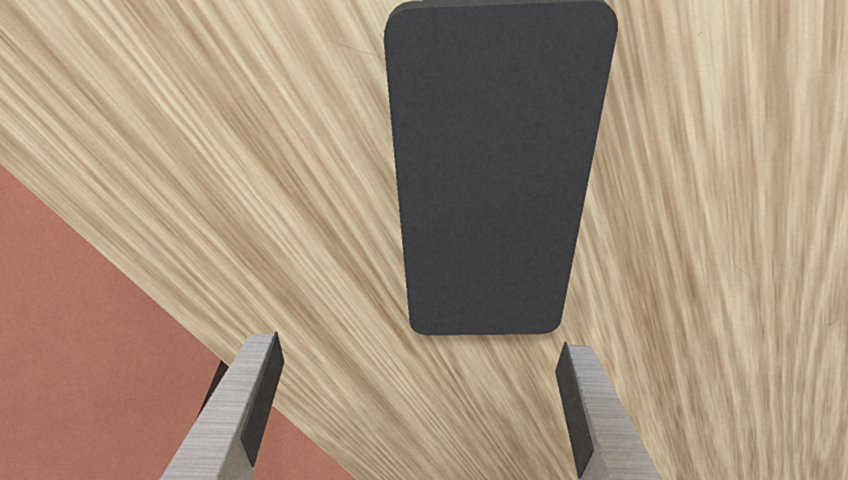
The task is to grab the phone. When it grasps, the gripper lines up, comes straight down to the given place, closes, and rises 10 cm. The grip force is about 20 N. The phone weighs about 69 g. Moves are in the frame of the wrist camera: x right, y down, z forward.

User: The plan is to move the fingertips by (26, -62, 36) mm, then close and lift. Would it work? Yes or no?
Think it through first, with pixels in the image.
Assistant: Open fingertips: (384, 151) and (606, 159)
Their height above the table: 6 mm
Way in: clear.
The fingers overlap it by 3 mm from their tips.
Width at the pads: 69 mm
Once gripped, the pads press on it head-on.
Weight: about 69 g
Center of mass: (489, 203), 22 mm horizontally from the middle of where it's gripped
The pads can hold that.
Answer: Yes

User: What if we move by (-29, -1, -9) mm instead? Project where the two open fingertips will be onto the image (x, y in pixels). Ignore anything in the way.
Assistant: (161, 352) and (458, 362)

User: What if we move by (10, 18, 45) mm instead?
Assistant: (342, 369) and (553, 376)

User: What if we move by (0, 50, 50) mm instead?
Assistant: (318, 448) and (523, 455)

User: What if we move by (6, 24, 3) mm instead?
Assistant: (303, 427) and (575, 437)

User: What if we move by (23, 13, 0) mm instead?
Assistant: (361, 391) and (639, 401)

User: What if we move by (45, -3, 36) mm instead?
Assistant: (436, 317) and (657, 324)

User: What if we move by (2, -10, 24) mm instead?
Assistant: (307, 299) and (545, 308)
